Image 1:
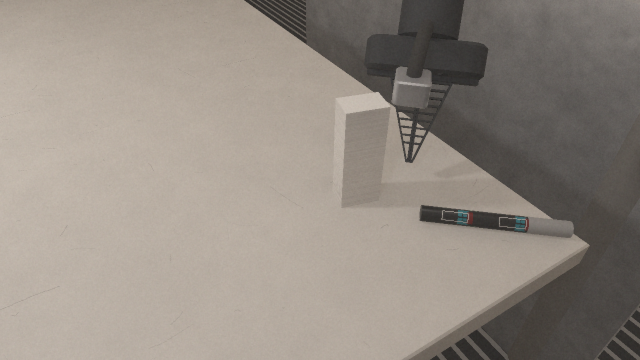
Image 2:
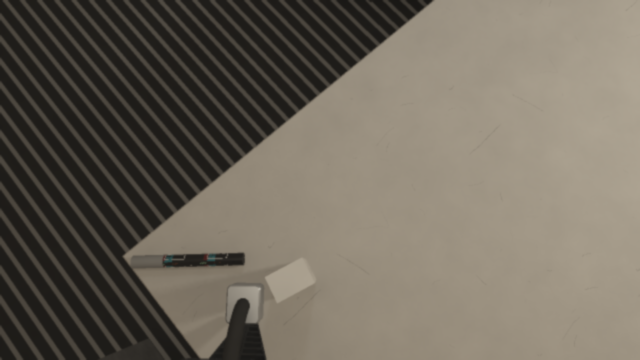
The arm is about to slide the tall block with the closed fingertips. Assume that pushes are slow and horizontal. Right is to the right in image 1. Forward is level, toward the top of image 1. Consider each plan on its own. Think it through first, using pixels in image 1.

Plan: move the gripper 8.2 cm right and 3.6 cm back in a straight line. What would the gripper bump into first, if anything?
Path of the gripper's tip: (408, 162) to (494, 184)
Height above the table: 2.2 cm to 2.2 cm
Nothing is in the way.
Answer: Nothing

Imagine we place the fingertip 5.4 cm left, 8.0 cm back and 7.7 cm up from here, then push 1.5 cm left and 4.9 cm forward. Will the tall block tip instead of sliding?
Center of mass: (358, 152)
Path: (371, 147) to (349, 115)
The push is 9.8 cm up, and the edge of the base is 1.6 cm past the center of mass.
Tipping takes table friction over about 0.2, and most tables have more.
Answer: Yes
